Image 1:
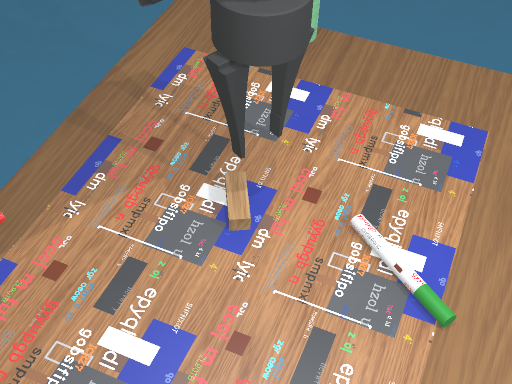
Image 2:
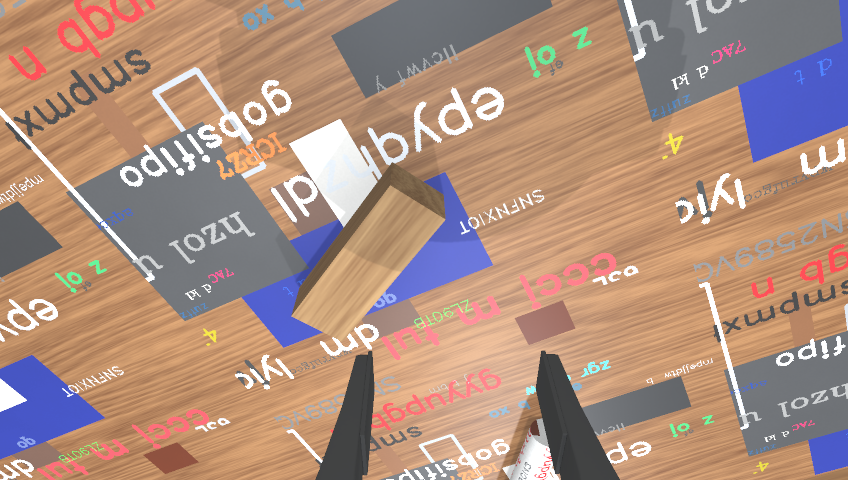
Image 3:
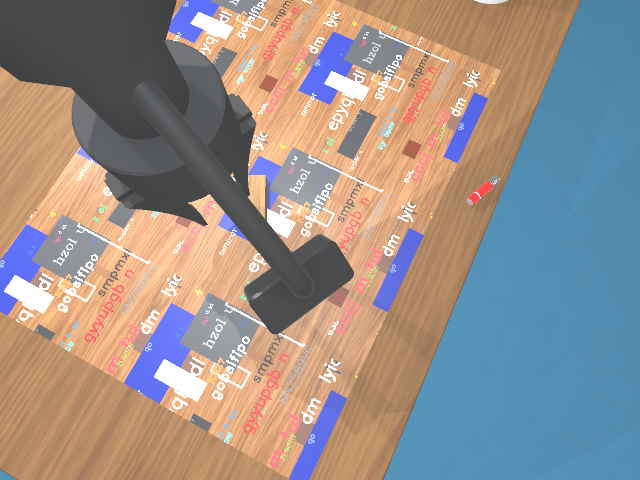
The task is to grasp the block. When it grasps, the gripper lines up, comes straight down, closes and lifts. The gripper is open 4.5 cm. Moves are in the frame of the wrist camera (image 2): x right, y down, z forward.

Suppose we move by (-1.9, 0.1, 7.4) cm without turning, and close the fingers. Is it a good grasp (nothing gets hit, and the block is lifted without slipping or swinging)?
No
